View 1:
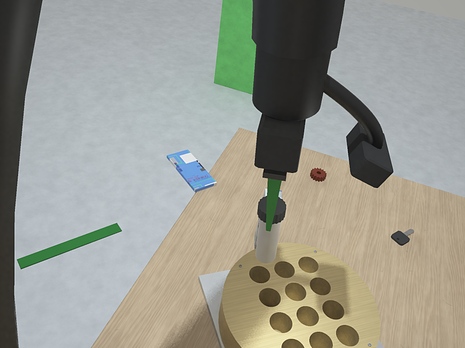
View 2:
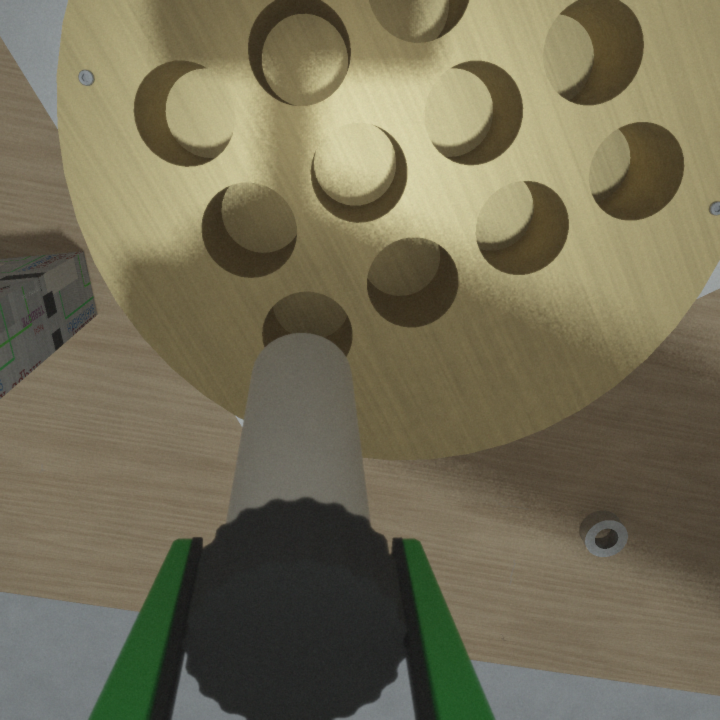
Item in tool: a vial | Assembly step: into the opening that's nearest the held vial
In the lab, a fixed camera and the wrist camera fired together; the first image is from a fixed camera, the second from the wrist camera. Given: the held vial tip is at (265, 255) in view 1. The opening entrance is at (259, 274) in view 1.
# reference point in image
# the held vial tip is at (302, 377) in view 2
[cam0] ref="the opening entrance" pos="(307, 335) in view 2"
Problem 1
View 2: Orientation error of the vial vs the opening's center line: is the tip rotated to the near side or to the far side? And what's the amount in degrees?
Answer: Near side, 4 deg

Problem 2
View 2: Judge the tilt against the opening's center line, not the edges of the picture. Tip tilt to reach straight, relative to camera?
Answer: 4° away from the camera.

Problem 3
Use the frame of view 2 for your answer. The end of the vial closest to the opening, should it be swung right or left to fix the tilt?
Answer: It should be swung right.

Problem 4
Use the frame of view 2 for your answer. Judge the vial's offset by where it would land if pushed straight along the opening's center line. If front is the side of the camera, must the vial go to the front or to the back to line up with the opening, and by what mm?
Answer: To the back, 0.9 mm.

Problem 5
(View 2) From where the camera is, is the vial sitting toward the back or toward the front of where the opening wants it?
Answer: front

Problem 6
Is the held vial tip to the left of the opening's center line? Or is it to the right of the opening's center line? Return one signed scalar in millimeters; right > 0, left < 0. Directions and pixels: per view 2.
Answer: -0.2
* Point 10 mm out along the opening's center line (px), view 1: (260, 269)
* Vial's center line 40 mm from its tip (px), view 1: (268, 233)
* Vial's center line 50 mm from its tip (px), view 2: (299, 495)
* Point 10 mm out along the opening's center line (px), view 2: (306, 346)
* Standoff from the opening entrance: 37.4 mm
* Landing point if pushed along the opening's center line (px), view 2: (307, 332)
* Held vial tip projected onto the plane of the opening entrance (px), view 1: (260, 274)
